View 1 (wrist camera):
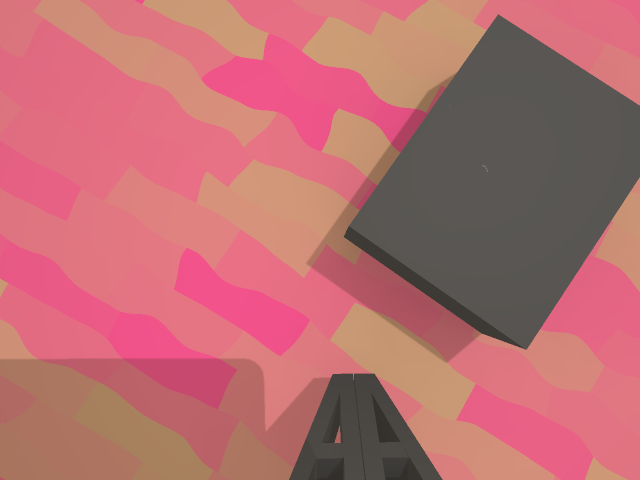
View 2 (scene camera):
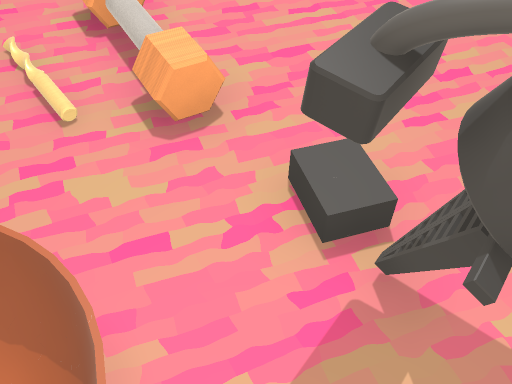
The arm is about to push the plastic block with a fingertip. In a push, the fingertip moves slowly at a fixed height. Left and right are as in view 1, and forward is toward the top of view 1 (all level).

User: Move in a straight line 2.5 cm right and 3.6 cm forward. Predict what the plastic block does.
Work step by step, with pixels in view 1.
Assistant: The push goes from (353, 388) to (456, 235).
In view 1, it goes mostly up.
The center of mass is at (489, 188). Projected to the push's height, it's at (484, 190).
The push's line passes through the center of mass.
Pushing up, through the center of mass, slides it with almost no turn.
Answer: It slides along with almost no turn.

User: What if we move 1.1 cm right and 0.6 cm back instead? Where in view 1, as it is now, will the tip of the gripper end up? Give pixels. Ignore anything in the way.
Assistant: (402, 413)
